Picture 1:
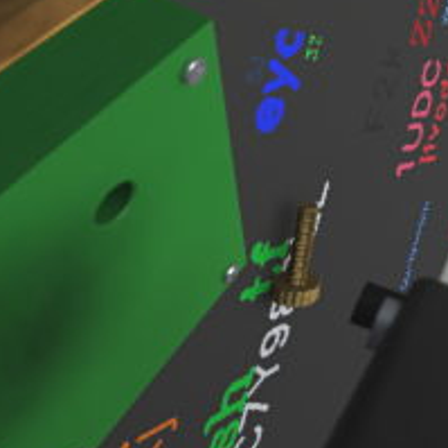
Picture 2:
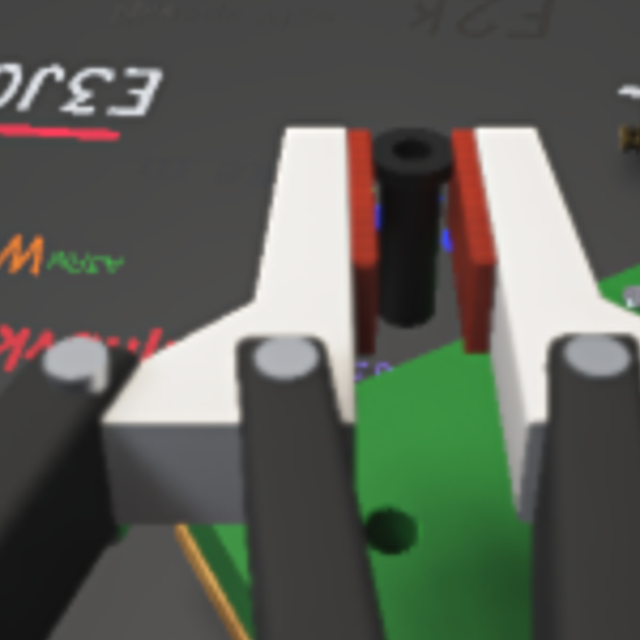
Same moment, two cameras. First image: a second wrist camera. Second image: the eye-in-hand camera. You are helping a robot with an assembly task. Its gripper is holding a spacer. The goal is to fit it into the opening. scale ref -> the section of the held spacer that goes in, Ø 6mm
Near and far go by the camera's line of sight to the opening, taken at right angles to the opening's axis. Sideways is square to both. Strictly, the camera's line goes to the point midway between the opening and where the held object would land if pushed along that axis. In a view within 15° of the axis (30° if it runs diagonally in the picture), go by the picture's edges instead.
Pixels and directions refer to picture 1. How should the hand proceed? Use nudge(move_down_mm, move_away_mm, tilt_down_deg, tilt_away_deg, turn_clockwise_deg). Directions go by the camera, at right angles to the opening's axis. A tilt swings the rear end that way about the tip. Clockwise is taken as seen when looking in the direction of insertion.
nudge(1.7, -1.9, 6, -5, 0)
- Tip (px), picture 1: [358, 302]
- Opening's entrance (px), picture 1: [116, 204]
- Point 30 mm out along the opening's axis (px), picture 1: [313, 296]
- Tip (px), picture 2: [405, 309]
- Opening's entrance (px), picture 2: [391, 529]
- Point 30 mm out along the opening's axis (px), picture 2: [404, 363]
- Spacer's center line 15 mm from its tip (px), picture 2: [410, 187]
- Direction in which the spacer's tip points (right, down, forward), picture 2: [0.00, 0.80, 0.60]
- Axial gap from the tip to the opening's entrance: 35.5 mm
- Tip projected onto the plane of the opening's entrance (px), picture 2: [389, 511]
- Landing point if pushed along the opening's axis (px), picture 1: [130, 196]
